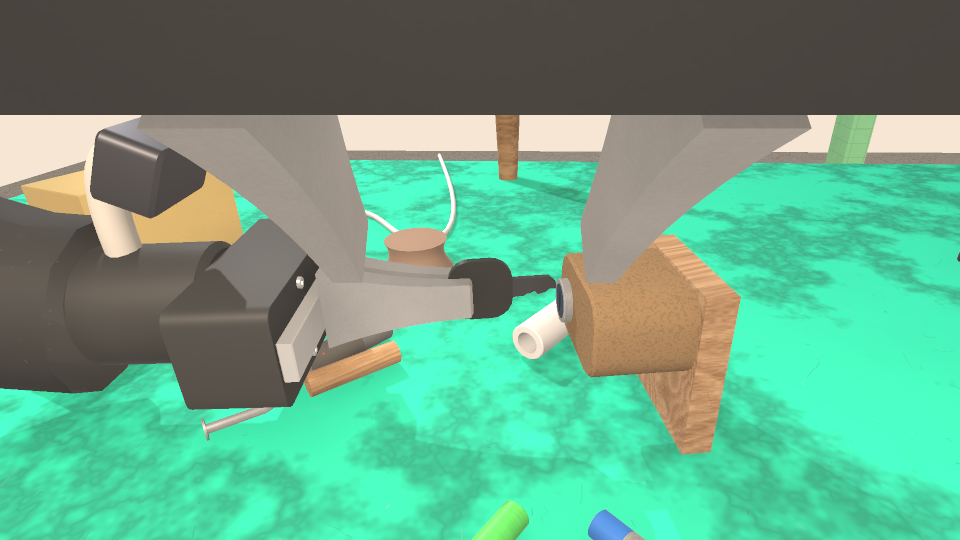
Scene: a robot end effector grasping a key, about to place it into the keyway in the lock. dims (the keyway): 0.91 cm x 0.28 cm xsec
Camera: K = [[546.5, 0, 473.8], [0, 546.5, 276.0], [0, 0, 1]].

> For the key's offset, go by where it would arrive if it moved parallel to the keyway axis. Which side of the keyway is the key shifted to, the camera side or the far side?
The far side, 6.4 mm.

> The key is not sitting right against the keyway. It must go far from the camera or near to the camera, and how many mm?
Near to the camera, by 6.4 mm.

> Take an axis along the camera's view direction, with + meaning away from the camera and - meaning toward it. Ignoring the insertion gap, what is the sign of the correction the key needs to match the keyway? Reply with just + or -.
-

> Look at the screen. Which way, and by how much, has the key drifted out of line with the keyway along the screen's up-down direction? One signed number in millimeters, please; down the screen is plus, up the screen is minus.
-7.2 mm

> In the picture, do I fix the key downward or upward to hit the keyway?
Fix it downward in the picture.
